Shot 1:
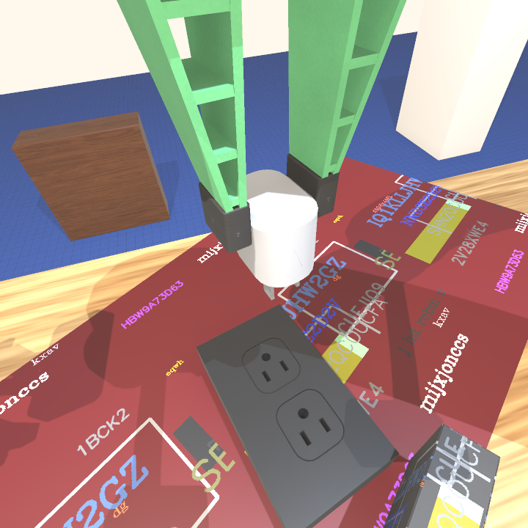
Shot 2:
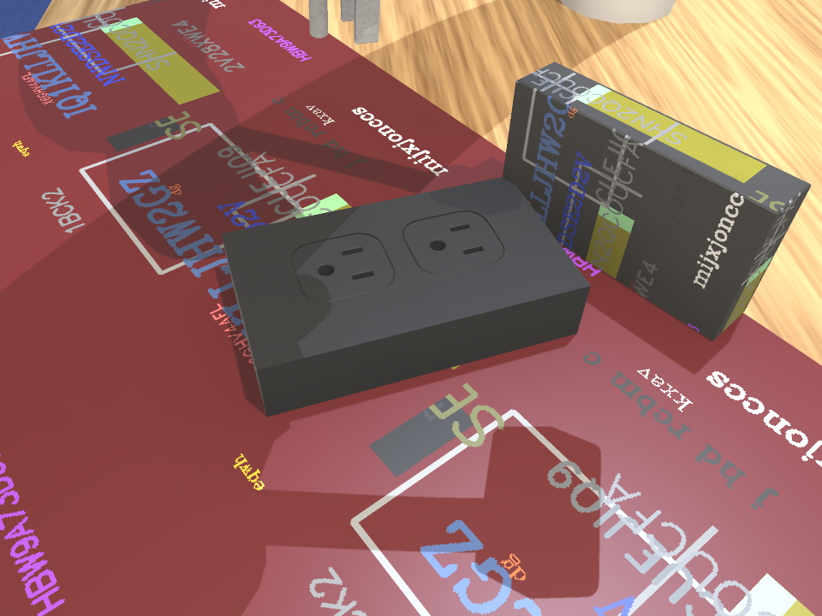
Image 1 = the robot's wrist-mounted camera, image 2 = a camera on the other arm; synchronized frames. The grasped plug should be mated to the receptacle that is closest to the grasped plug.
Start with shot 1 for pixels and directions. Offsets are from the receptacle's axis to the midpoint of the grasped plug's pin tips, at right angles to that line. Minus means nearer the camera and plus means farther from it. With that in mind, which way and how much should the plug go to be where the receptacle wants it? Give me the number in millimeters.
+2.2 mm
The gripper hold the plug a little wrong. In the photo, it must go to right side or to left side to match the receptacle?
Left side
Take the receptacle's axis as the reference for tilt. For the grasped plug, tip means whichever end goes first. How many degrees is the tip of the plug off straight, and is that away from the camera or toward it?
3°, away from the camera
